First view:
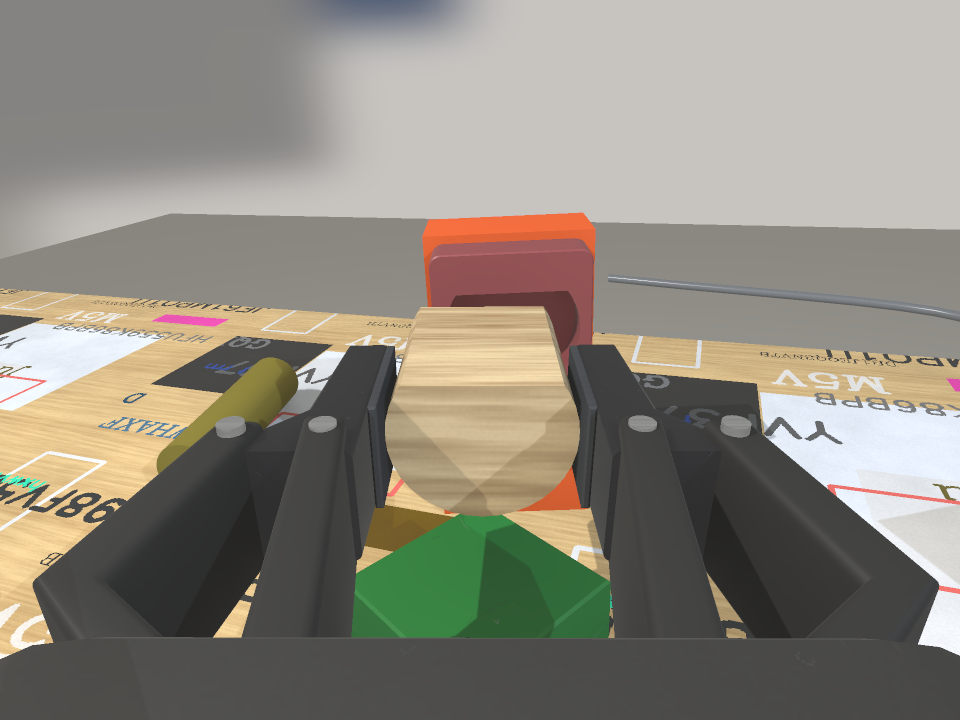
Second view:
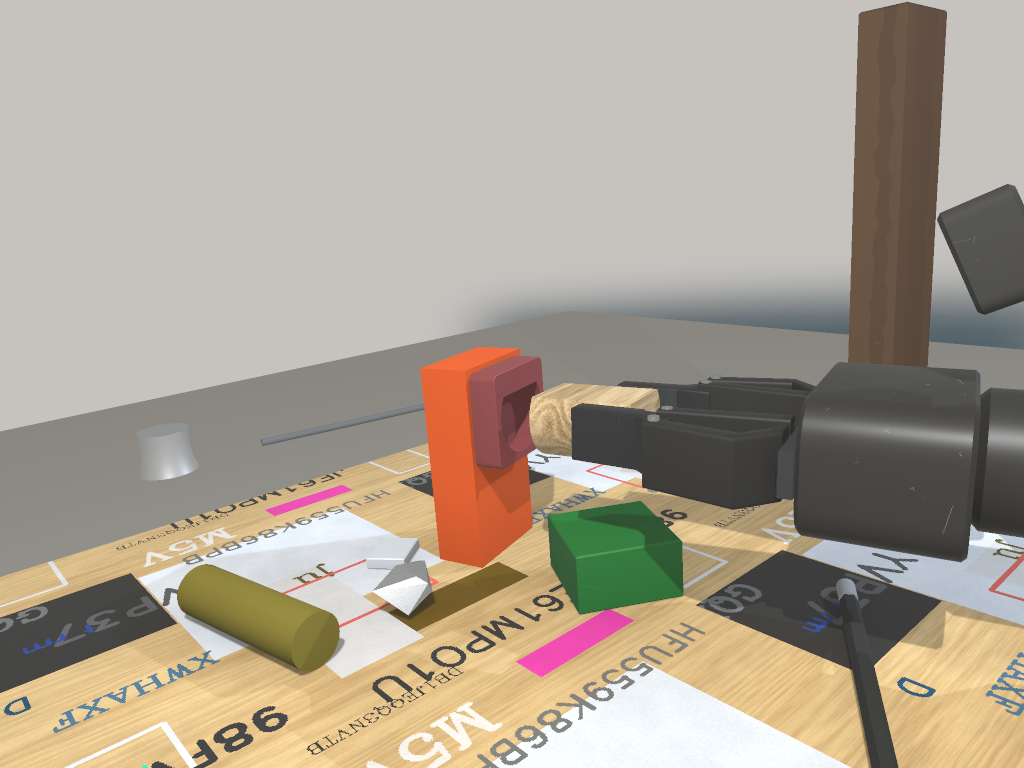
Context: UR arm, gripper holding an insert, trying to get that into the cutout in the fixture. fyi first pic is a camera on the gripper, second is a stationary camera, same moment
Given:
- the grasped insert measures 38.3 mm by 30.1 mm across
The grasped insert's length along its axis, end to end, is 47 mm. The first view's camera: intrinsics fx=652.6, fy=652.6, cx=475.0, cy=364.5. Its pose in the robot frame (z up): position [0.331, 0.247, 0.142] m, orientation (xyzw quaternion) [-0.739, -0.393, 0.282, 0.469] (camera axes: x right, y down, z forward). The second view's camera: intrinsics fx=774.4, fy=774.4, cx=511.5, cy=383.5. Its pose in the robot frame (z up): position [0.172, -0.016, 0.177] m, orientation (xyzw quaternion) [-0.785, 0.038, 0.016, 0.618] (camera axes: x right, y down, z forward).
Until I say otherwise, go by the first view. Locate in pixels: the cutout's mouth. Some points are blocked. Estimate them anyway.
(512, 330)

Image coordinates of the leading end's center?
(482, 346)

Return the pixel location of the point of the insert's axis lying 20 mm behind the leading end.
(482, 378)

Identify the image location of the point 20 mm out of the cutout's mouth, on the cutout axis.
(515, 357)

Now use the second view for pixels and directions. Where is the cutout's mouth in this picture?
(522, 411)

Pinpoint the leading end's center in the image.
(549, 412)

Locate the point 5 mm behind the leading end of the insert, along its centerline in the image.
(559, 413)

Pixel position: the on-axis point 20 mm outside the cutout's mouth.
(558, 414)

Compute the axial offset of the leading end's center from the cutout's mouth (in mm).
20.0

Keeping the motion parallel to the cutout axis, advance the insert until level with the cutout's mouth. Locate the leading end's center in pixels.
(512, 409)

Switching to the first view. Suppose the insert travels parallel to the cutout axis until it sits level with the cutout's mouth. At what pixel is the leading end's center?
(482, 320)

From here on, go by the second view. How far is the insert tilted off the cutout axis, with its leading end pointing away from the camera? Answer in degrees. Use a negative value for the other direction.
0

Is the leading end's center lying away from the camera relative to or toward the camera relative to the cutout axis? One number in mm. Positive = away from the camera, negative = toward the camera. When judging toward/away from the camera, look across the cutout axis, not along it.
-9.4

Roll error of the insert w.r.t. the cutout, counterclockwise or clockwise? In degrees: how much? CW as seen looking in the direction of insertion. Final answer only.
2° clockwise

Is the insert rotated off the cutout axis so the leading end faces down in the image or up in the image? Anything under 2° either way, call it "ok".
ok
